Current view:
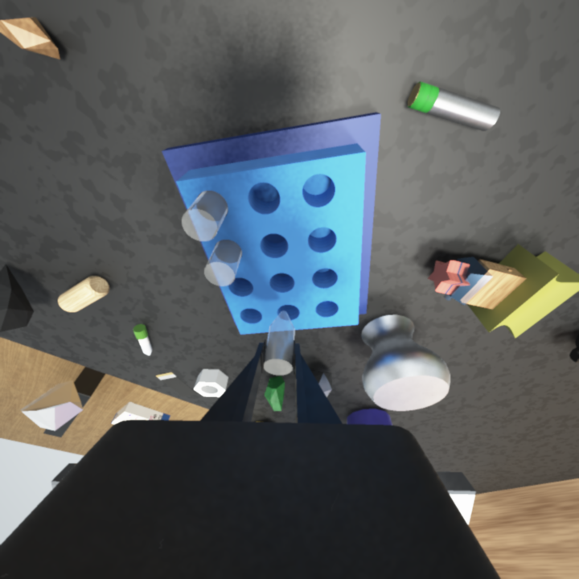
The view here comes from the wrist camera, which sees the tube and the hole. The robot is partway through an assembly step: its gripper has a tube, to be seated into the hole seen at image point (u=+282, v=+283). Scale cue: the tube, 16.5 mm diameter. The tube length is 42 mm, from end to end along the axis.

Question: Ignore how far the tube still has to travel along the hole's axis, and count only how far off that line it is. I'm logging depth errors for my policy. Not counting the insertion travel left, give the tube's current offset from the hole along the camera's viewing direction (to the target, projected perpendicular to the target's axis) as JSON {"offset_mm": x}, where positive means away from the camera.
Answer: {"offset_mm": 17.3}
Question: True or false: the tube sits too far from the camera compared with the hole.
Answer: True
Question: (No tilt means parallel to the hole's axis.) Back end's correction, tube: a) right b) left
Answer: a
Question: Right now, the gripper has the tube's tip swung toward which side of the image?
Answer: Right
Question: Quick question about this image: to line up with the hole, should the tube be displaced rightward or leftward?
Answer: It should be displaced leftward.
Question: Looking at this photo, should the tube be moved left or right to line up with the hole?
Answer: It should be moved left.
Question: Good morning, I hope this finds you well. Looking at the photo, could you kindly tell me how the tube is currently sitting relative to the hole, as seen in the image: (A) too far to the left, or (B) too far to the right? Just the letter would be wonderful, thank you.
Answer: B
